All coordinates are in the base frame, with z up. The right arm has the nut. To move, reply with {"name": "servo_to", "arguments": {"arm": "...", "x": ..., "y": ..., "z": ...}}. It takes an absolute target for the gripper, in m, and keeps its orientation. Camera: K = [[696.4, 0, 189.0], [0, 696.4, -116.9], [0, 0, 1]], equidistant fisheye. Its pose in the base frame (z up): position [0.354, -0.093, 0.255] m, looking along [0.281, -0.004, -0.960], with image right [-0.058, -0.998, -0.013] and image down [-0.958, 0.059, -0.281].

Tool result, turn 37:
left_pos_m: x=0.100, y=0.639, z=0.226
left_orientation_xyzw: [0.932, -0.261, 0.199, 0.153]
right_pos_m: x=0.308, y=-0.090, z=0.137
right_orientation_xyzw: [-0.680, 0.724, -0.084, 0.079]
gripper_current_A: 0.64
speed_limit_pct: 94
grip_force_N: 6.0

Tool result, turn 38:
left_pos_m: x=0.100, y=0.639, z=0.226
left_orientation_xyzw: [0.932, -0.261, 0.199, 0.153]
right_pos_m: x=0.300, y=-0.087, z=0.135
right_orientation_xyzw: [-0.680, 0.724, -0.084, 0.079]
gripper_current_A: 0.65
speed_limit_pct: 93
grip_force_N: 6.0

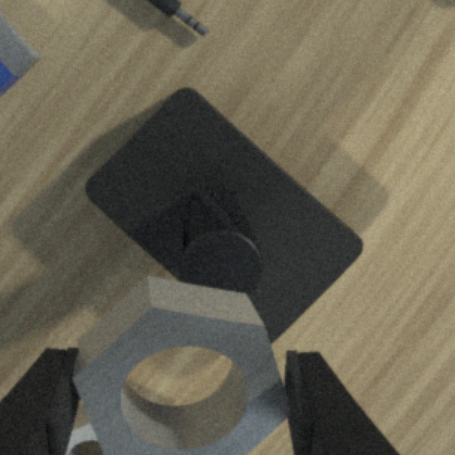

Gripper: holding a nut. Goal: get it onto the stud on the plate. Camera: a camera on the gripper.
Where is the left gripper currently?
x=0.100, y=0.639, z=0.226
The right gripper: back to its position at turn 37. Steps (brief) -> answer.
Now at x=0.300, y=-0.087, z=0.135
Move by x=0.008, y=-0.003, z=0.002
x: 0.300 + 0.008 = 0.308
y: -0.087 - 0.003 = -0.090
z: 0.135 + 0.002 = 0.137
=> {"name": "servo_to", "arguments": {"arm": "right", "x": 0.308, "y": -0.090, "z": 0.137}}
